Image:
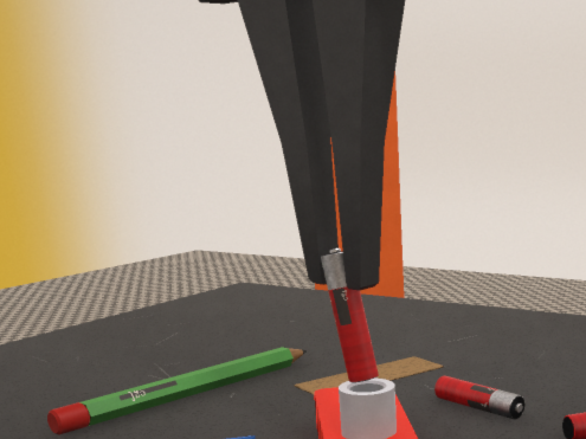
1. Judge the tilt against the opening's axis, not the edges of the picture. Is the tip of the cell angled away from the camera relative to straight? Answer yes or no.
no

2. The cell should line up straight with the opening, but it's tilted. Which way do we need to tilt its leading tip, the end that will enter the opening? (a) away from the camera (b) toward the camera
a

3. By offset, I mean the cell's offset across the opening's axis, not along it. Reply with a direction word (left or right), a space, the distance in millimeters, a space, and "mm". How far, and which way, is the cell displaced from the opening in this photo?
left 0.7 mm

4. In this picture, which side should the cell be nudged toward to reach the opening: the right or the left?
It should be nudged toward the right.

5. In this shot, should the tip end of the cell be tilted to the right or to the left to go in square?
It should be tilted to the left.

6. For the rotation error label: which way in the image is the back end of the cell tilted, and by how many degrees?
Left, 9.4°

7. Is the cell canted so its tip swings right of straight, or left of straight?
Right
